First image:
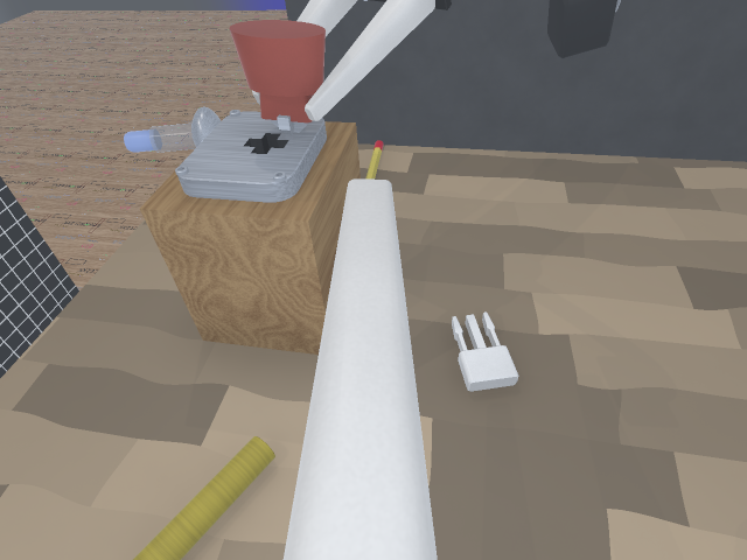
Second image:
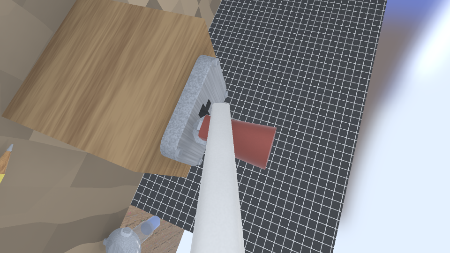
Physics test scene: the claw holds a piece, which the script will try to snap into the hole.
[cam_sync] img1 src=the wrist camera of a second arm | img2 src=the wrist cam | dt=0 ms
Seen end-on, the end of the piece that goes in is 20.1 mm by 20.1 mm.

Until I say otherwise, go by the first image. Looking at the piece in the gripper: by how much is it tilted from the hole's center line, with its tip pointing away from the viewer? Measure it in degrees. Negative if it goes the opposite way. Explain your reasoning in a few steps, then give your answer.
Tip at [292, 130]
50 mm back along its center line: [277, 34]
If it were straight, that would be at [274, 33]
The difference has a component of 1.2 px toward the viewer
At about 0.63 px/mm, that's 1.2 / 0.63 = 1.9 mm
Its rear end leans asin(1.9 / 50) = 2° that way, so its tip points away from the viewer
Answer: 2
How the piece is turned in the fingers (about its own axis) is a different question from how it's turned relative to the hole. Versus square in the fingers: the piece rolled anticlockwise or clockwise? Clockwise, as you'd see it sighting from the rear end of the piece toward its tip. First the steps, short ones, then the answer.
Across its tip, its midline runs from [284, 130] to [300, 131]
Square in the fingers, that would run from [286, 128] to [298, 133]
So it's rolled about 24° anticlockwise
Answer: anticlockwise
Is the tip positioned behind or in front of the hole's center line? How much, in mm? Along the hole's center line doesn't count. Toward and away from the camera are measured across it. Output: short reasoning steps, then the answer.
The first image: tip at [292, 130], hole at [266, 143]
The second image: tip at [195, 127], hole at [204, 114]
Let g be the gap along the axis, d the offset away from the first image's camera, and s the offset to the right in the first image
s ≈ 15.1 mm
In the first image it looks 4.1 mm out along the axis: 0.9 g + 0.44 d - 0.01 s = 4.1
In the second image it looks 10.1 mm across the axis (down is positive): 0.98 d + 0.18 s = 10.1
Solving: g = 1.0 mm, d = 7.5 mm
Answer: behind, 7.5 mm
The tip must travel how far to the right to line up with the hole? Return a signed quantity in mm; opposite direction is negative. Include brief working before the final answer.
Tip at [292, 130], hole at [266, 143]
Gap along the axis ≈ 1.1 mm
Pushed straight in, it lands at [292, 132]
Its miss has a component of 27.9 px to the right
Scale that way ≈ 1.85 px/mm
Offset = 27.9 / 1.85 = 15.1 mm
Answer: -15.1
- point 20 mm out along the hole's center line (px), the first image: [257, 107]
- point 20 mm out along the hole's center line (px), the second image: [229, 122]
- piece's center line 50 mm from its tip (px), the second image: [267, 148]
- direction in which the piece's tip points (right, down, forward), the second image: [-0.93, -0.26, 0.26]
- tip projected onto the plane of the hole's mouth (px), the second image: [193, 126]
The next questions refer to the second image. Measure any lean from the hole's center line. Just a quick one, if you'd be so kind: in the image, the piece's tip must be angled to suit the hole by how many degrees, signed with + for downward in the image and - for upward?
-2°
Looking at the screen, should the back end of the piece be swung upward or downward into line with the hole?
downward
